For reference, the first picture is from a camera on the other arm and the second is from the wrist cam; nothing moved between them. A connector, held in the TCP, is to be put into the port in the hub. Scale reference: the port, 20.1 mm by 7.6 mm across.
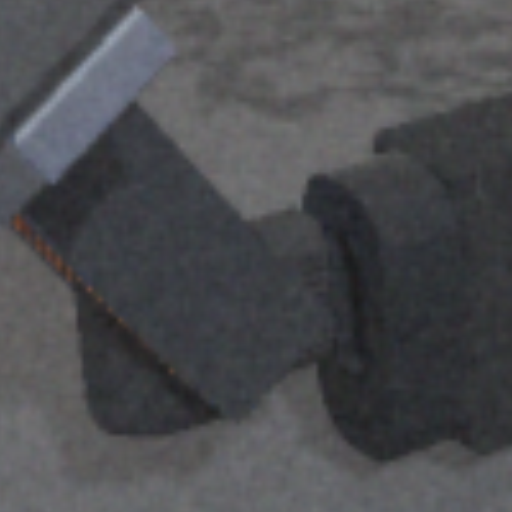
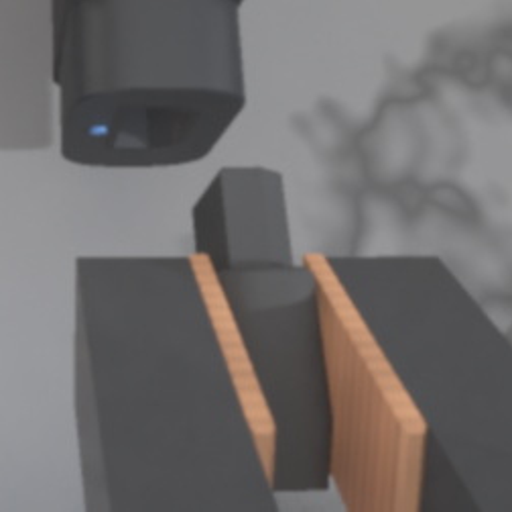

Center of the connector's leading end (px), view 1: [316, 288]
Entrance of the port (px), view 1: [347, 304]
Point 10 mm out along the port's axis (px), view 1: [281, 325]
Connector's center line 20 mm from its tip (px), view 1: [175, 329]
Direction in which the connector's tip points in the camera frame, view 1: [0.82, -0.22, 0.52]
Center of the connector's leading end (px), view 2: [236, 187]
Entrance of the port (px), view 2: [151, 128]
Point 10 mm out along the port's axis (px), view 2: [155, 210]
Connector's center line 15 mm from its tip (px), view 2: [251, 325]
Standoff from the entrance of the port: 8.8 mm
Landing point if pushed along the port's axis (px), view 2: [230, 112]
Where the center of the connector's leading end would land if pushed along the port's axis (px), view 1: [376, 269]
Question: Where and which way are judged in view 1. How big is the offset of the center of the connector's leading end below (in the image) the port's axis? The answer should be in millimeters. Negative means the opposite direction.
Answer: -3.2
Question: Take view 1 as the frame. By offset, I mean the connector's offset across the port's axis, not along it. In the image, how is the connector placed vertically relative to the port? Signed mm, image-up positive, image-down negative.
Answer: +3.2 mm
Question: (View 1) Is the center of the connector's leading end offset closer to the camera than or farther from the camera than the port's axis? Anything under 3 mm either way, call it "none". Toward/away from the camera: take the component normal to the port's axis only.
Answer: Closer
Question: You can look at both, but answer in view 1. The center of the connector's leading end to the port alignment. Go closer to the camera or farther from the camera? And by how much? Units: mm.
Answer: 11.0 mm farther
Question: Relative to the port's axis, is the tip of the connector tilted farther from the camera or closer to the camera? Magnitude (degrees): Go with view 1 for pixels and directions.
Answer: 2° farther
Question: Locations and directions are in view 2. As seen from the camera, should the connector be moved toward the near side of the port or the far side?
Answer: far
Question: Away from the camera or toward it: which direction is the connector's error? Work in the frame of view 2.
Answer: Toward the camera.
